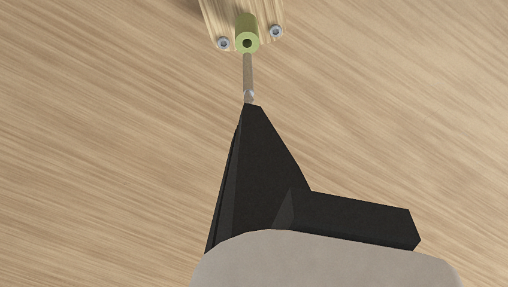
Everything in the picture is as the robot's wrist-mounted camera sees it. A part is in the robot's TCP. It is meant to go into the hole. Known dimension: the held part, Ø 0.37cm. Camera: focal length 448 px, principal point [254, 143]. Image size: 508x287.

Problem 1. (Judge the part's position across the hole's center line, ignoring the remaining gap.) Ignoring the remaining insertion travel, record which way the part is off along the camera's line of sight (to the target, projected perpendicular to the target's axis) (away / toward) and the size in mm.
Away, 0.8 mm
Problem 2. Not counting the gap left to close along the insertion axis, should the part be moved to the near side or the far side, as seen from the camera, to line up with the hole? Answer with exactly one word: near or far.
near
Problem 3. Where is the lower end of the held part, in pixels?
[247, 56]
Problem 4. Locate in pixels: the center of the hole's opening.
[247, 43]
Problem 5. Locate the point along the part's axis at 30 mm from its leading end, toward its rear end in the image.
[248, 97]
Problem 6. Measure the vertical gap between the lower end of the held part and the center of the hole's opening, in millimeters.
9.7 mm
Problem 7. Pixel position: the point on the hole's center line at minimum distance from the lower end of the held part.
[247, 54]
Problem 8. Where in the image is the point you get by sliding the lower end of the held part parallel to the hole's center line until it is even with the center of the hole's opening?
[246, 45]
